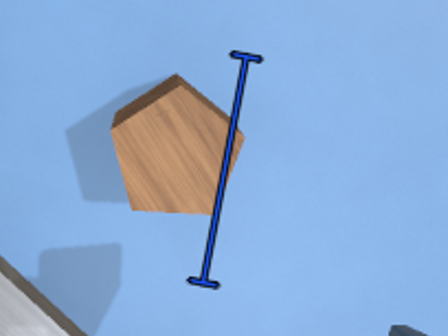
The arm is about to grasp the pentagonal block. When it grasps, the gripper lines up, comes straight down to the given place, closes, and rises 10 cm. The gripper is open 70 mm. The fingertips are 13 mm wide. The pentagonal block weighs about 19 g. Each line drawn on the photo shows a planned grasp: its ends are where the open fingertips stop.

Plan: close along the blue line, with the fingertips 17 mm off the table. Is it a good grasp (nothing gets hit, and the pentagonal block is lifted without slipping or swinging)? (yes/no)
yes
